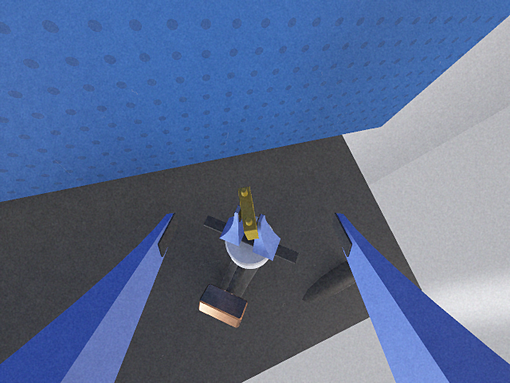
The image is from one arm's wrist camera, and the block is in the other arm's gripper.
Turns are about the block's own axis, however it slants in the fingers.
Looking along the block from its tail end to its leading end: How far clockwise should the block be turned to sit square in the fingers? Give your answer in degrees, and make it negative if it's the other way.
-32
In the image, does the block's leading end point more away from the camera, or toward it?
toward
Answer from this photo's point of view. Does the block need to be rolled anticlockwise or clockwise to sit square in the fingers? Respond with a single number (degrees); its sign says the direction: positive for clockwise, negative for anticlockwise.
32
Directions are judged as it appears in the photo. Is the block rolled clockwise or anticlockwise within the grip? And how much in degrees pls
anticlockwise, 32°
